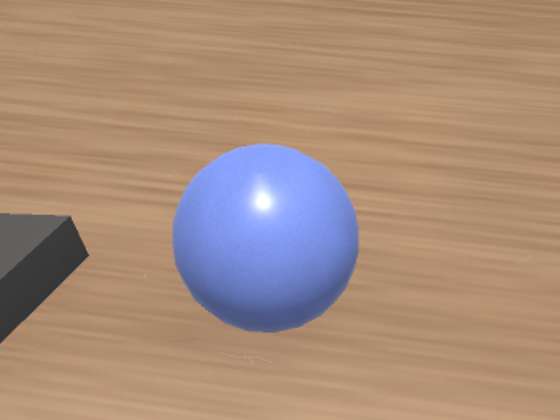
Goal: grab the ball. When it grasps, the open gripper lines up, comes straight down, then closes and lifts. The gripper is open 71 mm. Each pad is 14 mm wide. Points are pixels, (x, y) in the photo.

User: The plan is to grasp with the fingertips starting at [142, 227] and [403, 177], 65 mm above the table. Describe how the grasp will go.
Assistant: The fingers miss it, and close on air.
